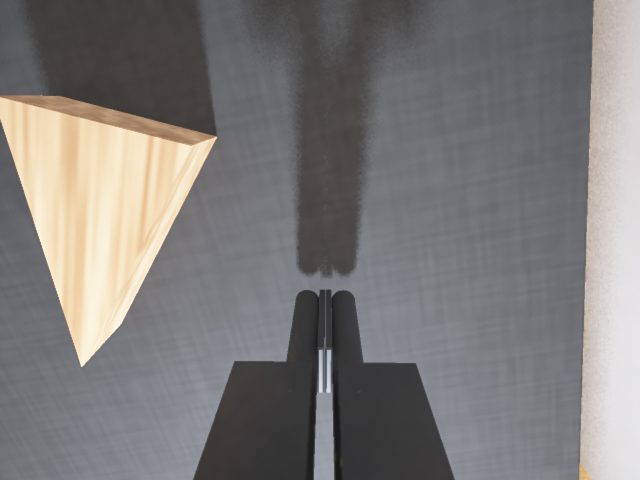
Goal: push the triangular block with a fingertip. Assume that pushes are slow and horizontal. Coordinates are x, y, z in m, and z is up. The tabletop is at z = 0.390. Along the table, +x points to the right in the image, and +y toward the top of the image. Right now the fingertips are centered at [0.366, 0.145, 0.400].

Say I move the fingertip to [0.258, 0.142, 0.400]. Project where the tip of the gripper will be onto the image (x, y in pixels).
[34, 312]

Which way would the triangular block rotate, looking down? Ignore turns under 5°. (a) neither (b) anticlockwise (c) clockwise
c
